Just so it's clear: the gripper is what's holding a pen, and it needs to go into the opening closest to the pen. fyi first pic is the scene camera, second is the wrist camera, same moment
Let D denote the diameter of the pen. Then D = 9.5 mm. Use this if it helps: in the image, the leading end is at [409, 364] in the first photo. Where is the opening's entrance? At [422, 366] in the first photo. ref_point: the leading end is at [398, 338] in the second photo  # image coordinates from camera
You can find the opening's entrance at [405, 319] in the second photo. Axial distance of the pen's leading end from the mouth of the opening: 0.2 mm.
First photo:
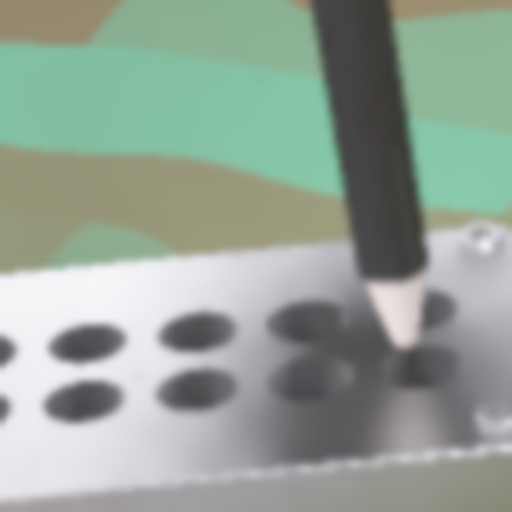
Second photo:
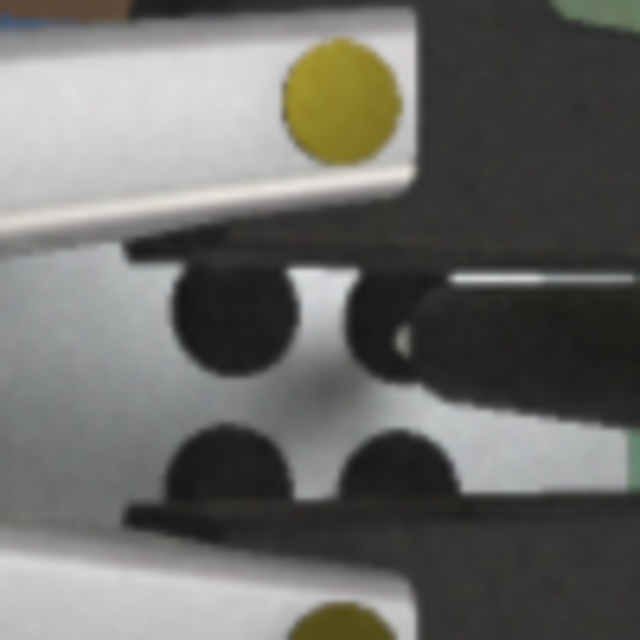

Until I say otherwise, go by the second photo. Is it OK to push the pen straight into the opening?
Not yet. Tilt the pen's rear end 3° up in the image, pivoting on its leading end. Shift the pen 1.5 mm up in the image and 0.8 mm away from the camera. Then slide it straight in.
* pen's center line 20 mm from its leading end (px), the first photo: [386, 224]
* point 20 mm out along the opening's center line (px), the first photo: [407, 223]
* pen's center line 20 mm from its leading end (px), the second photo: [491, 345]
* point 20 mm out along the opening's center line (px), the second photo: [491, 311]
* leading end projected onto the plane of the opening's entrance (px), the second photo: [398, 338]
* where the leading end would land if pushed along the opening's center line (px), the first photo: [409, 365]
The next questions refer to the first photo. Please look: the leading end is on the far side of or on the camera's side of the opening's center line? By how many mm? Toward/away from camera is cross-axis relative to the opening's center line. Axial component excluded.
0.6 mm to the far side
